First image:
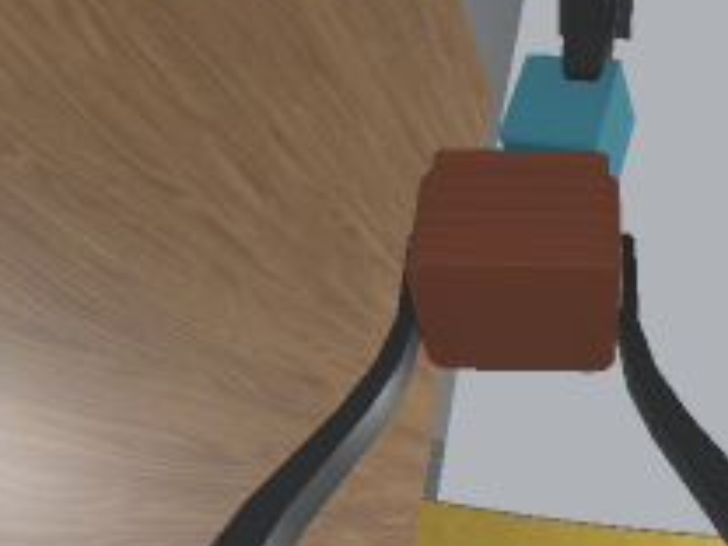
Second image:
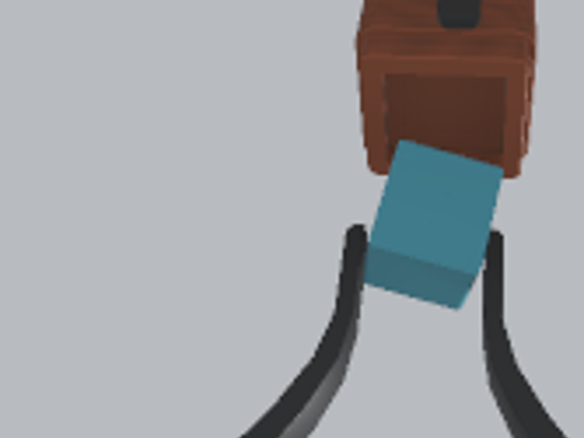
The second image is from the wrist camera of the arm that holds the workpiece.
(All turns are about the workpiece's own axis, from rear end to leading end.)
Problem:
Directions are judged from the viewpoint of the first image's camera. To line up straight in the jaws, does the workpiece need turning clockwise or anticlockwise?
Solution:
Clockwise

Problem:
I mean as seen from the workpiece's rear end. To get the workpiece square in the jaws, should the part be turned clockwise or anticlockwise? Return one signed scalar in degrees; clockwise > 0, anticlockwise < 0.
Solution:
-9.8
